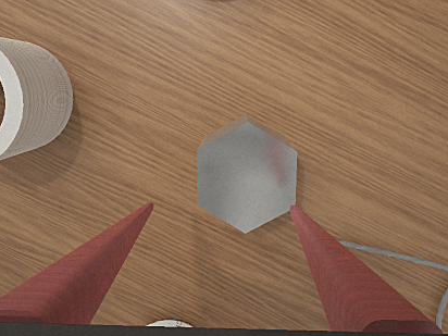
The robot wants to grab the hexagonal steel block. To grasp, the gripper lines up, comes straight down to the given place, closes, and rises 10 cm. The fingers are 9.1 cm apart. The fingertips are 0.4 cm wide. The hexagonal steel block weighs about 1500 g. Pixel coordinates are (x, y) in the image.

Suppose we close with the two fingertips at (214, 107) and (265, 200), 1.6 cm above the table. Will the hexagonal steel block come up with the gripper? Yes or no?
No
